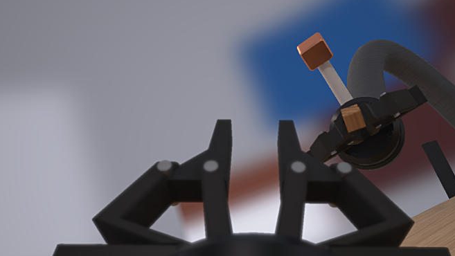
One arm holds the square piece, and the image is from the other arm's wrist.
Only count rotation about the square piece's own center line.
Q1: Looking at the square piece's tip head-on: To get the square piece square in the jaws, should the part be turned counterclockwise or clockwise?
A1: counterclockwise
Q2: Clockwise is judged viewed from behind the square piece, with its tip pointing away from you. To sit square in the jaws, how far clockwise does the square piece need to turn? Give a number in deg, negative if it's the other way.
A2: 13
